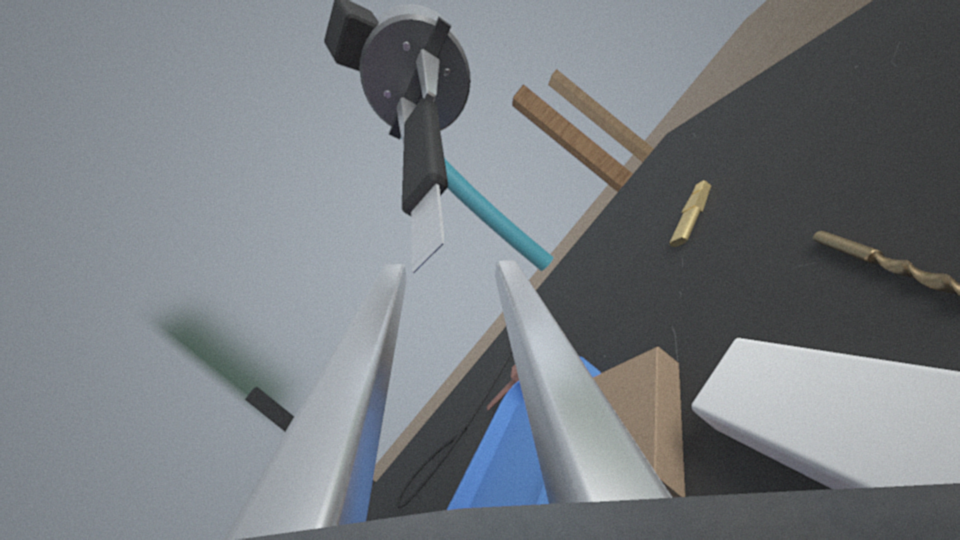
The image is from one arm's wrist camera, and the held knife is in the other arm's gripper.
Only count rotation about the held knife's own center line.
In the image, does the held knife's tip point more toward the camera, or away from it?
toward

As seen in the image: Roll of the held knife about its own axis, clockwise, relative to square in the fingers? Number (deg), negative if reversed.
10.2
